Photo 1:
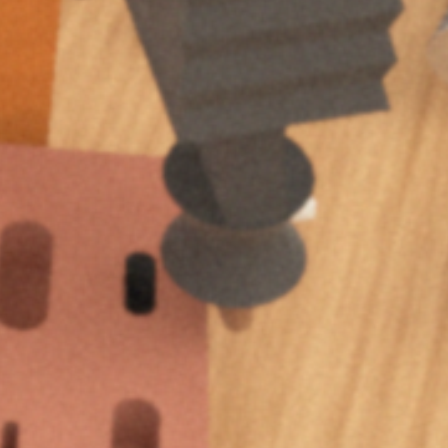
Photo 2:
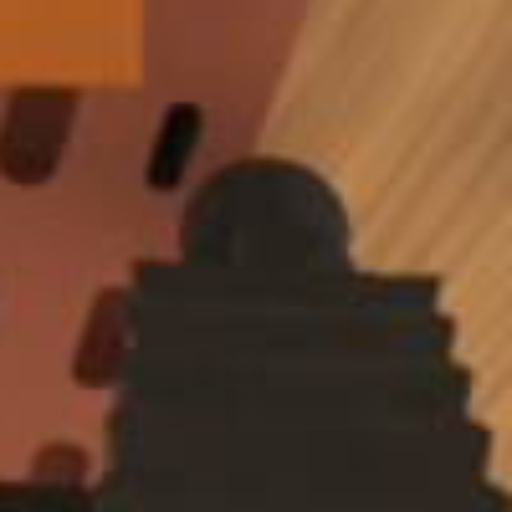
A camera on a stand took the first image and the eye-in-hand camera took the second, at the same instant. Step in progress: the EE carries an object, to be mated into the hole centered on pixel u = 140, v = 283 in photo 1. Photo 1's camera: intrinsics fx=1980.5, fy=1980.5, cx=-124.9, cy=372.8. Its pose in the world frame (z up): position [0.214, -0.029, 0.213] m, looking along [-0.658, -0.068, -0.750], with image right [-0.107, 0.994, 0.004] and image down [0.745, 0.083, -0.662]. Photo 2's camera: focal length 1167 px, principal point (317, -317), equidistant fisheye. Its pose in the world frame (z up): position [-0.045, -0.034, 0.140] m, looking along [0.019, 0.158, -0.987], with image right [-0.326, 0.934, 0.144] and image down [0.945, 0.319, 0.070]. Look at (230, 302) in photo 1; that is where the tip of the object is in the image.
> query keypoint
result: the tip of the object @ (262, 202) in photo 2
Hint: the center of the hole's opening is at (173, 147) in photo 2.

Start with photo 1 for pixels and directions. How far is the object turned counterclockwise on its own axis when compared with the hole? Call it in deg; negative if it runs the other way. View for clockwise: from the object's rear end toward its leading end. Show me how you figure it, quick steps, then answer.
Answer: Across its leading end, its midline runs from (215, 304) to (244, 299)
Matched to the hole, that would run from (215, 301) to (244, 302)
So it's rolled about 14° counterclockwise
Final answer: 14
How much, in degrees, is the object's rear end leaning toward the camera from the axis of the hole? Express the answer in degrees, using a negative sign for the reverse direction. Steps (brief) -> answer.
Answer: If it were straight, the object would be seen about 44° from end-on
It's seen about 45° from end-on
Its rear end leans 45 - 44 = 1° away from the camera, so its leading end points toward the camera
Final answer: -1
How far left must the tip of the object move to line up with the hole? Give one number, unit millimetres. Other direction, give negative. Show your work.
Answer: Leading end at (230, 302), hole at (140, 283)
Gap along the axis ≈ 1.4 mm
Pushed straight in, it lands at (228, 309)
Its miss has a component of 91.7 px right
Scale that way ≈ 7.2 px/mm
Offset = 91.7 / 7.2 = 12.7 mm
Final answer: 12.7
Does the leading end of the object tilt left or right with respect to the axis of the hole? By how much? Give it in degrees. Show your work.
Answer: Leading end at (230, 302)
30 mm back along its center line: (240, 137)
If it were straight, that would be at (262, 140)
The difference has a component of 22.2 px left
At about 7.93 px/mm, that's 22.2 / 7.93 = 2.8 mm
Its rear end leans asin(2.8 / 30) = 5° that way, so its leading end points right
Final answer: Right, 5°
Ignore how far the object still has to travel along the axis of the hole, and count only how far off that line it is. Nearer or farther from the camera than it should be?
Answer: nearer
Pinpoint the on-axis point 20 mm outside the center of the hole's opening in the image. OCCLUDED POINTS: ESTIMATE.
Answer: (155, 179)
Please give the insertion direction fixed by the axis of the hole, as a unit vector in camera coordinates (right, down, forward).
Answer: [0.00, 0.66, 0.75]
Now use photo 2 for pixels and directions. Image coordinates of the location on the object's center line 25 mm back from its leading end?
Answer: (267, 308)
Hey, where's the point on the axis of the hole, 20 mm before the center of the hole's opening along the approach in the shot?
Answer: (179, 230)
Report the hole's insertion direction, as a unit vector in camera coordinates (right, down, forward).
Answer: [-0.14, -0.07, 0.99]
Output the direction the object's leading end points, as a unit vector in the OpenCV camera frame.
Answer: [-0.06, -0.03, 1.00]
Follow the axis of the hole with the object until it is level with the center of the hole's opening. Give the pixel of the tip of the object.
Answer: (261, 196)
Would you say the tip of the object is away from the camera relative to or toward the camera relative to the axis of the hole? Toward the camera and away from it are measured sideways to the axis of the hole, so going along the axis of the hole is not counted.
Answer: Away
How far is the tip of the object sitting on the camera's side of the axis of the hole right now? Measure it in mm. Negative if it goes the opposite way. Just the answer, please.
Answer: -8.5
